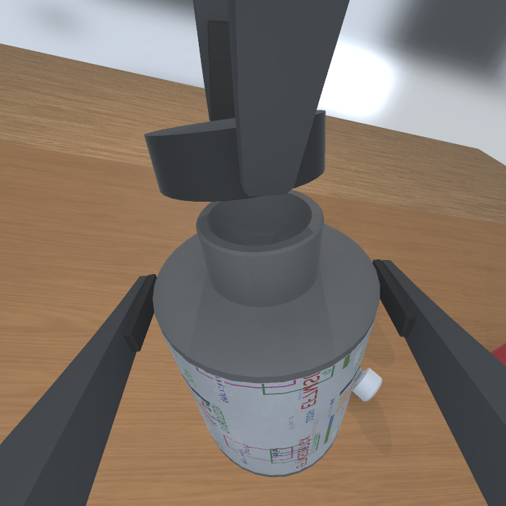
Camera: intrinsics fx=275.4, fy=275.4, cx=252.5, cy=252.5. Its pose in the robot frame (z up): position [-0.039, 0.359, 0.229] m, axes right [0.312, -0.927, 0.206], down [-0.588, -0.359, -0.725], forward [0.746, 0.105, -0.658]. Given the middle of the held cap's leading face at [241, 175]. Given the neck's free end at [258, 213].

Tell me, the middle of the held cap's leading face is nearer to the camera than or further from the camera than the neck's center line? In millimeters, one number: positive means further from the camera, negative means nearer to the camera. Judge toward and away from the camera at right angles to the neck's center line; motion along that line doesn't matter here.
-0.6

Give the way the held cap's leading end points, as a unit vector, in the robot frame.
[-0.12, -0.37, -0.92]

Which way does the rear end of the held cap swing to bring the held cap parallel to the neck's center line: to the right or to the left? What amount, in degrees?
right, 2°

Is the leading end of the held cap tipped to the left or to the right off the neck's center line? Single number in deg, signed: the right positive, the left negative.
2

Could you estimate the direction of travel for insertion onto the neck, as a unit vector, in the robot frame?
[0.04, -0.28, -0.96]

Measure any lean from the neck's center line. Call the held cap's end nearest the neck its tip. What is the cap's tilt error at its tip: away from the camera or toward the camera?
The tip is off by 10° toward the camera.

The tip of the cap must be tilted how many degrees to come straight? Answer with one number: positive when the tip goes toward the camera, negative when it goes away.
-10°

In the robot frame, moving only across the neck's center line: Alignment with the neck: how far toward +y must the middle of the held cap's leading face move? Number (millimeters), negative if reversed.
-3.0

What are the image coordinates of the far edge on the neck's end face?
[255, 187]

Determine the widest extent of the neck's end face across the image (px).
123 px

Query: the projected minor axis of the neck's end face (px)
65 px

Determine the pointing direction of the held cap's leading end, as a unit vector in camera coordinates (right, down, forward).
[0.12, 0.87, 0.48]

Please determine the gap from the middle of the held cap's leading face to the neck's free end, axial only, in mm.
11.9 mm

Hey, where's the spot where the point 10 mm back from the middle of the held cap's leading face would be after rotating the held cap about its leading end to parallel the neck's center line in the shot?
[237, 133]

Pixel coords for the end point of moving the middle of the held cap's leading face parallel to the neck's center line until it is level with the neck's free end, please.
[246, 216]
